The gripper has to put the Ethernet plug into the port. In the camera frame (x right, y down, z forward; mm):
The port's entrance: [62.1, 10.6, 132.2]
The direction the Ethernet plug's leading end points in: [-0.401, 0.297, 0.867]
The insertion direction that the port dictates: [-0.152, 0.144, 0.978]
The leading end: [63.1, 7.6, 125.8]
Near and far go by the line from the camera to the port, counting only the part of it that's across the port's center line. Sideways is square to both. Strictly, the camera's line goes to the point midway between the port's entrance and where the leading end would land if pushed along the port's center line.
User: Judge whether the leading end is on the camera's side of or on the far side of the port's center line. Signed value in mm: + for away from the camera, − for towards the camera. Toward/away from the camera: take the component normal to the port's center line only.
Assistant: +0.2
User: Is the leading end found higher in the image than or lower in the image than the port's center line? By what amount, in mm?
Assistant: 2.0 mm higher
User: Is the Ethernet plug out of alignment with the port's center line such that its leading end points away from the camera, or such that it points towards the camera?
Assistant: Towards
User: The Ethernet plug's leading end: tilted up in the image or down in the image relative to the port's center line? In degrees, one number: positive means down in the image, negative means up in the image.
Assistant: +8
